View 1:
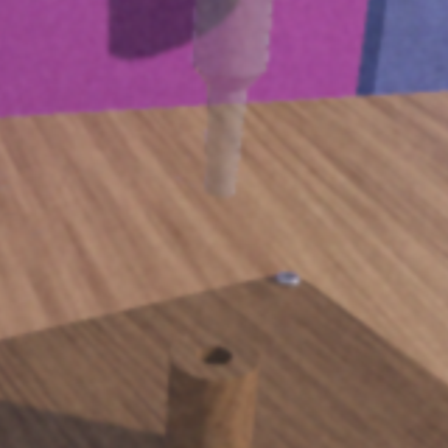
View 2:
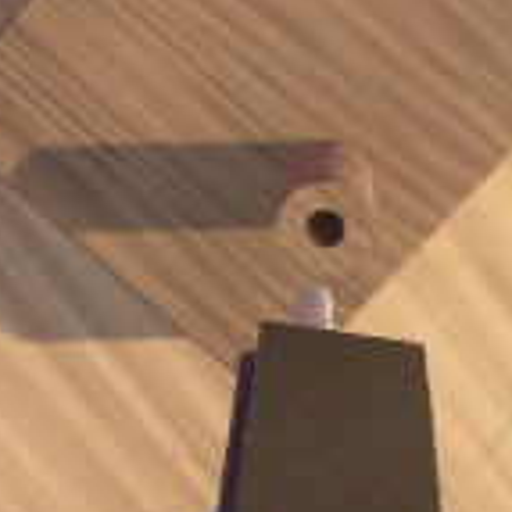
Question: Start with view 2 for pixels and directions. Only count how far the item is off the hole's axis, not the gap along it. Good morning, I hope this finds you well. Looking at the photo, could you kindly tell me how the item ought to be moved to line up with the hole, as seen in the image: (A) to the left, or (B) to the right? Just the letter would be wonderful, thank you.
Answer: B
